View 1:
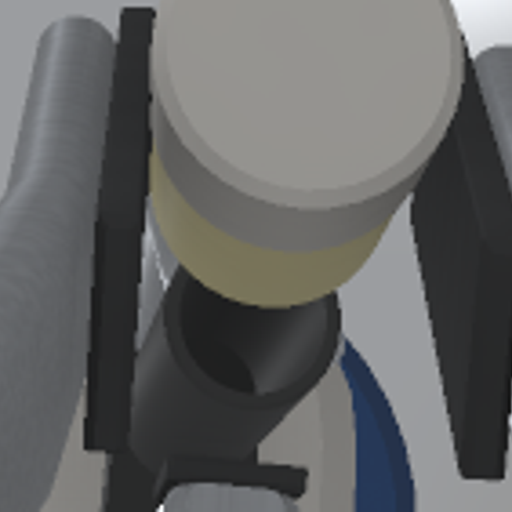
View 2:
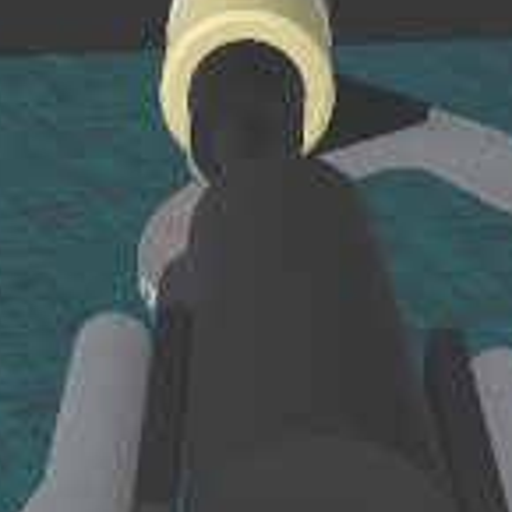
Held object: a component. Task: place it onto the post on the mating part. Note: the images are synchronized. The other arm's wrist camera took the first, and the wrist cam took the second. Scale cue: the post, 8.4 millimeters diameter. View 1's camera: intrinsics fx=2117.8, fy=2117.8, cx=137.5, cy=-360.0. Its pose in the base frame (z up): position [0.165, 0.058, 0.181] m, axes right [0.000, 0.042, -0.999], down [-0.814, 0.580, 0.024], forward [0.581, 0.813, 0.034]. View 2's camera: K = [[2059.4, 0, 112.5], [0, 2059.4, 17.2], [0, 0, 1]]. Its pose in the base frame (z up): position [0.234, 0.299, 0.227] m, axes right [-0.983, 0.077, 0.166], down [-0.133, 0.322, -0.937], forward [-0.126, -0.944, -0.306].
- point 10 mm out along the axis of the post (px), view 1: (244, 277)
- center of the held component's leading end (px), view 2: (282, 242)
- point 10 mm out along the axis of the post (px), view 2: (243, 229)
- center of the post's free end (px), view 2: (245, 173)
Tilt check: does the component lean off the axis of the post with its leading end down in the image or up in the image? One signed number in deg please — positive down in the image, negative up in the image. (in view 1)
-1
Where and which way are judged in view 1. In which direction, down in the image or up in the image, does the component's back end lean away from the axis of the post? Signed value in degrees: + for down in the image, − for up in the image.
1
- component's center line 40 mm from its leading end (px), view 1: (192, 406)
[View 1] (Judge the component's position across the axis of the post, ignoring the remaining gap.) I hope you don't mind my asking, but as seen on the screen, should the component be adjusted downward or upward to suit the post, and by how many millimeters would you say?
Upward, 2.4 mm
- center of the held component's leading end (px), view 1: (253, 315)
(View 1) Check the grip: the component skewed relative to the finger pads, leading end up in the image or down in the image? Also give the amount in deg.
up, 1°
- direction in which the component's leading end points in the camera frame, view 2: [0.04, -0.19, 0.98]
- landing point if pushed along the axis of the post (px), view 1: (262, 289)
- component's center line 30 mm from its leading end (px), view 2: (308, 445)
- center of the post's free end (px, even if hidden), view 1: (252, 247)
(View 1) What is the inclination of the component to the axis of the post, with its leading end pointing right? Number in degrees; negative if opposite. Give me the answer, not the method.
4
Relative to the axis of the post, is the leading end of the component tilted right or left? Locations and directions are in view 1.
right
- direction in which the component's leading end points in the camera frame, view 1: [0.07, -0.46, -0.88]
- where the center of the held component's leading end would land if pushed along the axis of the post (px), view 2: (280, 187)
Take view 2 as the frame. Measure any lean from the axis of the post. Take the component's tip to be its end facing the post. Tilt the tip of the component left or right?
Right
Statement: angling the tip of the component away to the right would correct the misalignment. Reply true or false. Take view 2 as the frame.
true
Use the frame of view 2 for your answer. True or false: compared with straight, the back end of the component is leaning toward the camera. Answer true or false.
true
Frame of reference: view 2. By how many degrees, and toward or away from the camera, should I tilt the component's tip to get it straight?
4 degrees, toward the camera.
